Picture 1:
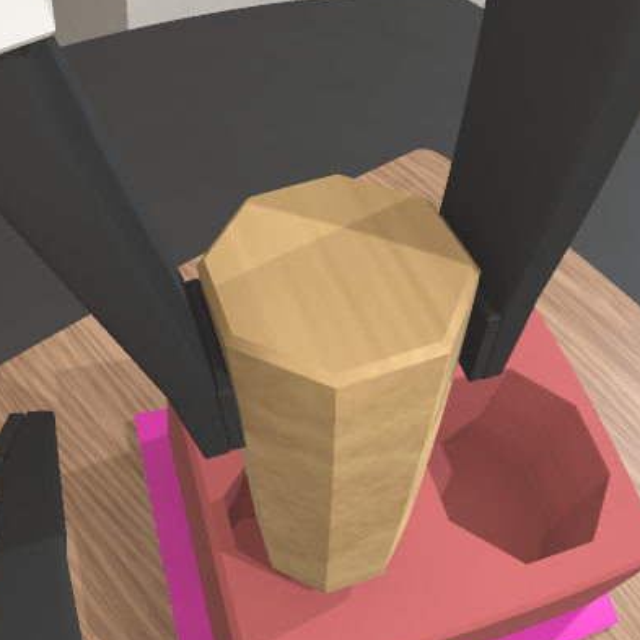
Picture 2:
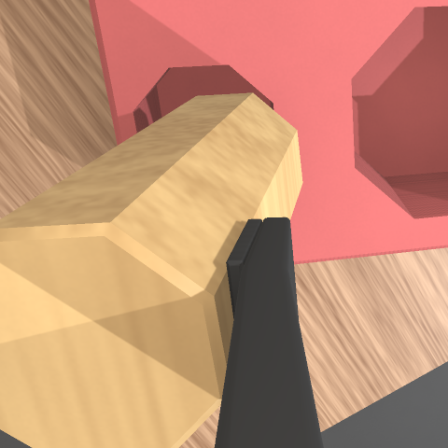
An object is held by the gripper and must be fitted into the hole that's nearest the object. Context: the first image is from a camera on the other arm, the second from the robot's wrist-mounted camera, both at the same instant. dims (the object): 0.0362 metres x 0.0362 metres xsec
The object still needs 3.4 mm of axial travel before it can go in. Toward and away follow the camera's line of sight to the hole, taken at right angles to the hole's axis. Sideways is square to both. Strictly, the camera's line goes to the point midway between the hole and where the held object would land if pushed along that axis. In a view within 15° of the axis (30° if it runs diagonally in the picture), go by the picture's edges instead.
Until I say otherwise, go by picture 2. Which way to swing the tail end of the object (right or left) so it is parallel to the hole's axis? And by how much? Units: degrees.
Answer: 11° right
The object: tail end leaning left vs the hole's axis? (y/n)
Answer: yes
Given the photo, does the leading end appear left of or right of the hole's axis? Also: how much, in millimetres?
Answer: 6.8 mm right
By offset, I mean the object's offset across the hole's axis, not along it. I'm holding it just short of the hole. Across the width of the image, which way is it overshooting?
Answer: To the right.
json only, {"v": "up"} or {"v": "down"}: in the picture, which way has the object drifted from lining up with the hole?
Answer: {"v": "down"}
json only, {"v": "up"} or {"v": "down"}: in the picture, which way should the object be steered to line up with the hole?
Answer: {"v": "up"}
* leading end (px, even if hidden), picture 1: [331, 521]
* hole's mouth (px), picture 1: [297, 508]
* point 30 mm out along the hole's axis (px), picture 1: [318, 452]
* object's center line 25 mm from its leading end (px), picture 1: [333, 480]
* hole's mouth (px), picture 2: [208, 134]
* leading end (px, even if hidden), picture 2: [235, 159]
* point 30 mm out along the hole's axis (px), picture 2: [200, 165]
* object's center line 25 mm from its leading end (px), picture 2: [213, 188]
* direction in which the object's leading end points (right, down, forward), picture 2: [-0.01, -0.38, 0.93]
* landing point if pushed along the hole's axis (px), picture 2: [235, 156]
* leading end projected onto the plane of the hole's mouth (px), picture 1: [328, 526]
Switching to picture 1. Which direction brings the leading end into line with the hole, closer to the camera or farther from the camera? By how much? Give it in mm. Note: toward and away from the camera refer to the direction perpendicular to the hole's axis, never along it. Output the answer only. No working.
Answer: 1.0 mm farther
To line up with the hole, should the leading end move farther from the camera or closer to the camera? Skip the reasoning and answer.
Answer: farther
